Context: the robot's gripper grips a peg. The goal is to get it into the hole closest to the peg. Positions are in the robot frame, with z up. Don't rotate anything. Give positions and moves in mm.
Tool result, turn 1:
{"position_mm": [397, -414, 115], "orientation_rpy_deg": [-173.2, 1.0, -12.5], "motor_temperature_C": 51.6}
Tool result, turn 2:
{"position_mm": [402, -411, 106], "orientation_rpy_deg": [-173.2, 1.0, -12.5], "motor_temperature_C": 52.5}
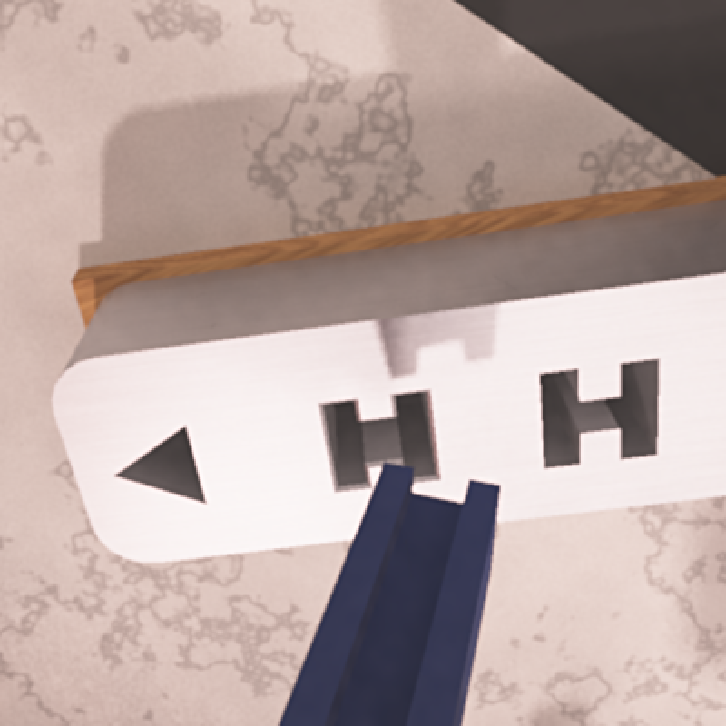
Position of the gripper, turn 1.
[397, -414, 115]
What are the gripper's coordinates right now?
[402, -411, 106]
